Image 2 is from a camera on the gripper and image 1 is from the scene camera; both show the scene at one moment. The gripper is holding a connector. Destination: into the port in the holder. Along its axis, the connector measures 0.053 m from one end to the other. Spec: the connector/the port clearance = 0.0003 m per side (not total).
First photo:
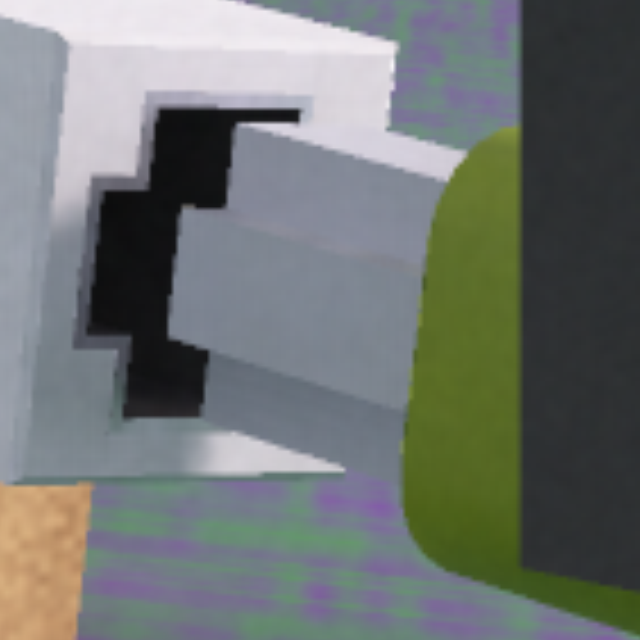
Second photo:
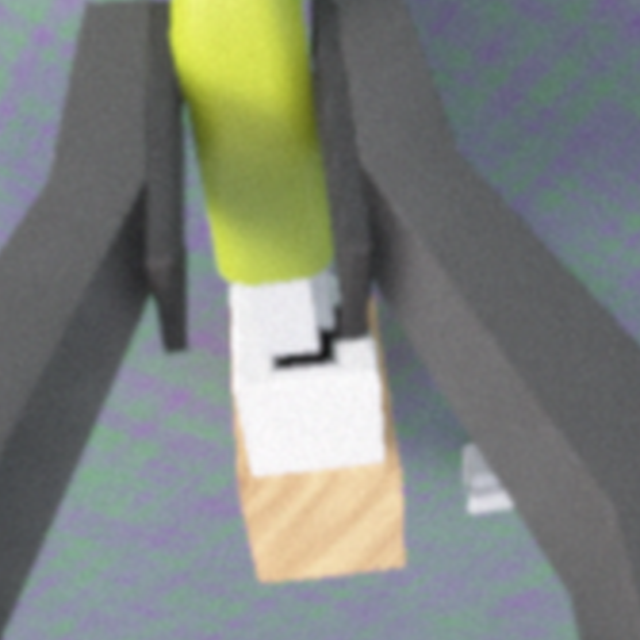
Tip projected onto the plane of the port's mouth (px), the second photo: (289, 330)
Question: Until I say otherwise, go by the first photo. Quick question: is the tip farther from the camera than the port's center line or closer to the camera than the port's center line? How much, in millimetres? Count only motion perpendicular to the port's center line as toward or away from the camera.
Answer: Farther, 1.5 mm
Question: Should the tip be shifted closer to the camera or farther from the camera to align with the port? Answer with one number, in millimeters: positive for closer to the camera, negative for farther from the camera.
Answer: +1.5
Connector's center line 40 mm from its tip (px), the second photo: (245, 61)
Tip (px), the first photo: (279, 271)
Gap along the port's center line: 2.3 mm
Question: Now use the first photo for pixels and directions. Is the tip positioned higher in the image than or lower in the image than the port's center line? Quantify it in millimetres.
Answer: Higher, 0.5 mm
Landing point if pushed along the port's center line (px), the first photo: (242, 260)
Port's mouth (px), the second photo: (301, 327)
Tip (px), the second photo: (287, 318)
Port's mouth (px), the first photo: (211, 263)
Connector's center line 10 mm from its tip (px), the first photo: (447, 321)
